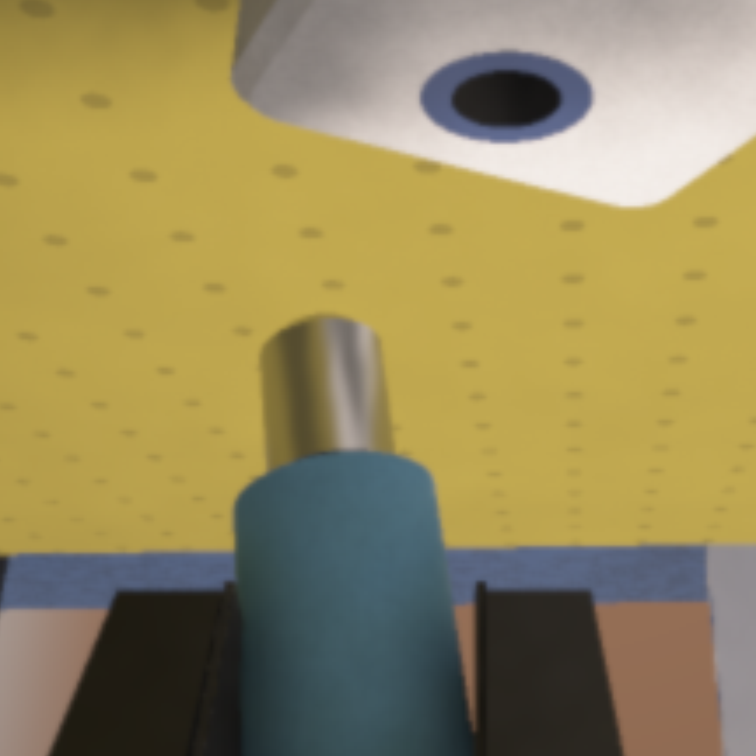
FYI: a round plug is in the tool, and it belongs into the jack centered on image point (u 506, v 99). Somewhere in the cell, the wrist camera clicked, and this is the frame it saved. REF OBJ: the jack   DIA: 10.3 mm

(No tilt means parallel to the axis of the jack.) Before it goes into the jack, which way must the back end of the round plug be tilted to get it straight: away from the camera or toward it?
The back end must be tilted 10.8° away from the camera.
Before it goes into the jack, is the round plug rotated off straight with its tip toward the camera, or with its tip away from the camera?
It's rotated with its tip away from the camera.
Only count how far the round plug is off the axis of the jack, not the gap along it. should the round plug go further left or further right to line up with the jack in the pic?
further right
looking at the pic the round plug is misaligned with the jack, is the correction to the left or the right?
to the right
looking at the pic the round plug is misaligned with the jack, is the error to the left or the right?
to the left
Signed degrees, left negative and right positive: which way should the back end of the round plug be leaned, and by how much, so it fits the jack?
-9.3°
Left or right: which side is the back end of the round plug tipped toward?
Right
